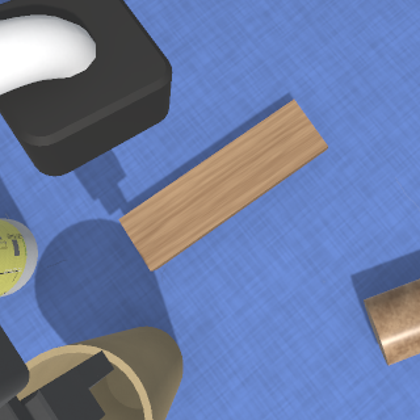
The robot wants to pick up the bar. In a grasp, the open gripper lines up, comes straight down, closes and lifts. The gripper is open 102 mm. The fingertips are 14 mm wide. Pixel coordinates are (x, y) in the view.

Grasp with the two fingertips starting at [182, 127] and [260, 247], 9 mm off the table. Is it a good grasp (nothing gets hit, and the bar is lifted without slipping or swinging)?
Yes.
